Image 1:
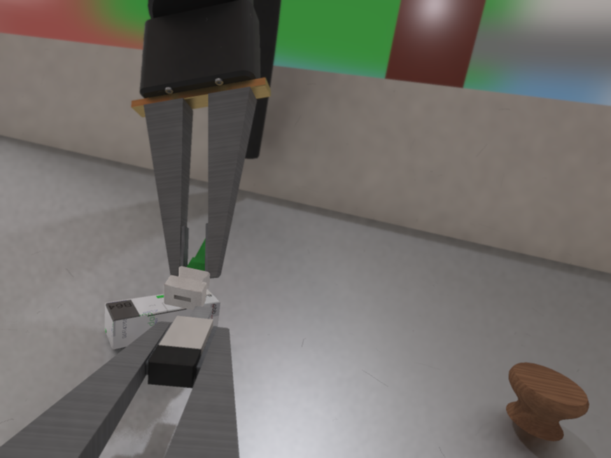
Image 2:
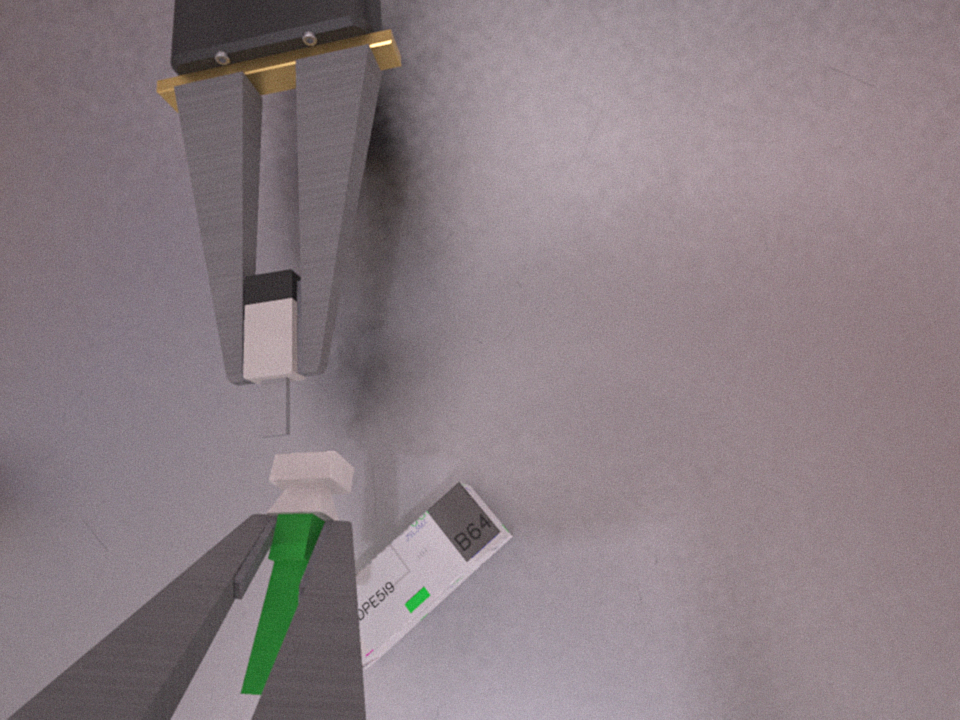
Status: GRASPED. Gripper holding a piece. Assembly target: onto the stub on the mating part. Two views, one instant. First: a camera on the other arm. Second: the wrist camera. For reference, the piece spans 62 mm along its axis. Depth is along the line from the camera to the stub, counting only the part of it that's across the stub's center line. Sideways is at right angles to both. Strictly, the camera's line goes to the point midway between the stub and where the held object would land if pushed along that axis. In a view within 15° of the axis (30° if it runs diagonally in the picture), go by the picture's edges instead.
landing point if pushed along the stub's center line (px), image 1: (177, 306)
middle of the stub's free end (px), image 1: (203, 308)
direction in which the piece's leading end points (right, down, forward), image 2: [0.05, -0.85, 0.52]
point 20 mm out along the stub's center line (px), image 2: (274, 501)
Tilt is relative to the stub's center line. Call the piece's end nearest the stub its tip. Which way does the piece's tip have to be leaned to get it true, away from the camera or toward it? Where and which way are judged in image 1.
Toward
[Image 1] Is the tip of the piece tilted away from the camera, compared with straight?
Yes
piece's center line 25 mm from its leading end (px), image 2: (298, 544)
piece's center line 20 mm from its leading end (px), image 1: (195, 275)
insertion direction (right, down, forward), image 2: [-0.09, -0.96, 0.27]
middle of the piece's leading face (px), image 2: (315, 461)
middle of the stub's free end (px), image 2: (275, 436)
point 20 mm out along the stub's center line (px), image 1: (212, 292)
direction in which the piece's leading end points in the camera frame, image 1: [-0.09, 0.50, -0.86]
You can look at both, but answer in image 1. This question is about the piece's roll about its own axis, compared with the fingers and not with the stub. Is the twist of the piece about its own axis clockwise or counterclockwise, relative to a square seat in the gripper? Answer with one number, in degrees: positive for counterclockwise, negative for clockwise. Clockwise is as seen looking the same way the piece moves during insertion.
21
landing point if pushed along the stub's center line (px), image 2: (315, 431)
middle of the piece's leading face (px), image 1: (182, 298)
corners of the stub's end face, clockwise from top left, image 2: (260, 437), (286, 433), (289, 435), (264, 438)
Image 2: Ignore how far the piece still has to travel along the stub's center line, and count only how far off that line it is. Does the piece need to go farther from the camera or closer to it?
Farther from the camera, by 5.8 mm.
